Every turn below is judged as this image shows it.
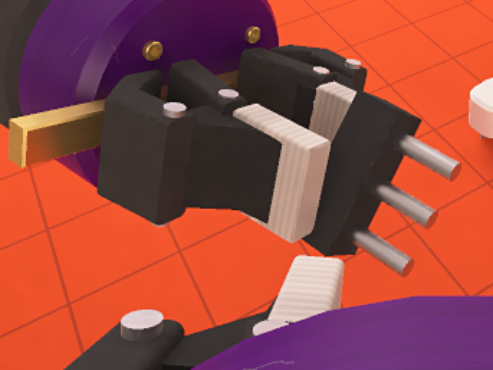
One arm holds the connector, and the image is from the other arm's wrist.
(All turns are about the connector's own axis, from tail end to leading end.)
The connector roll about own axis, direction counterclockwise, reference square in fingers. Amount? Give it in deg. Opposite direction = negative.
-22
